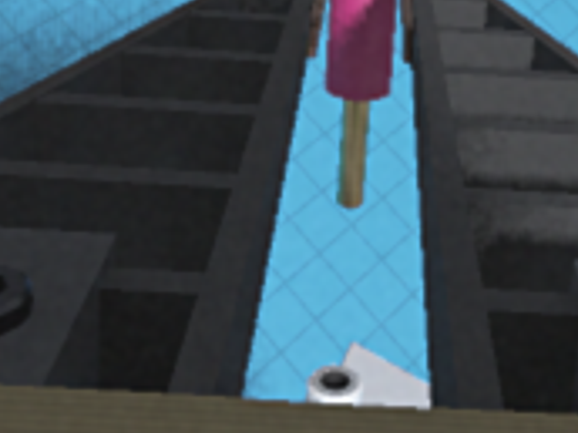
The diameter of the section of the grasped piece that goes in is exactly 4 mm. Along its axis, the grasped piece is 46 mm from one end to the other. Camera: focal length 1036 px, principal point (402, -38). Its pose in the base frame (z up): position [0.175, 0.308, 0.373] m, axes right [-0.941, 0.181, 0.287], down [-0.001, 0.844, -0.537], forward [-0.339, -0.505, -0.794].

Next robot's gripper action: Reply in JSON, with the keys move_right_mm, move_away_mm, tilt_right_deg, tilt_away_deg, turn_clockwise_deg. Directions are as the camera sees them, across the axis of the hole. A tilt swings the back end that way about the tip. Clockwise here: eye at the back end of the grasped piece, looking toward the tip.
{"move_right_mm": -0.3, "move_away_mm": 0.0, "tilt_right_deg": 0, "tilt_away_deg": 0, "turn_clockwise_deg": 0}
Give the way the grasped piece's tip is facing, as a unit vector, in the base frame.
[-0.02, 0.67, -0.74]
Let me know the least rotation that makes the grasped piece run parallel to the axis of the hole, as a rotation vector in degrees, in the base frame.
[0, 0, 0]
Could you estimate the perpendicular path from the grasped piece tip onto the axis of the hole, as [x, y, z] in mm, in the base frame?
[0.3, -0.1, -0.1]
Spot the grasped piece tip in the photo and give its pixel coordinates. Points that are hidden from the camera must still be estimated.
(349, 204)
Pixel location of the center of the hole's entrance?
(335, 380)
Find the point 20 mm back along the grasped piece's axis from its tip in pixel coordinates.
(358, 75)
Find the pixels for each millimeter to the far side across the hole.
4.3
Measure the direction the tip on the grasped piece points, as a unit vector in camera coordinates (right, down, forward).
[-0.07, 0.96, 0.26]
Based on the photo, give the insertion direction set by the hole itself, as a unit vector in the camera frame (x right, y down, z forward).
[-0.08, 0.96, 0.26]
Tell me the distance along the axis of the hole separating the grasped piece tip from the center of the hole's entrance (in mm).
29.7
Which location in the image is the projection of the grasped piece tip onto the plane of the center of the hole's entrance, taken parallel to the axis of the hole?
(337, 381)
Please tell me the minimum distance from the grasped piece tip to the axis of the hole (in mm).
0.3
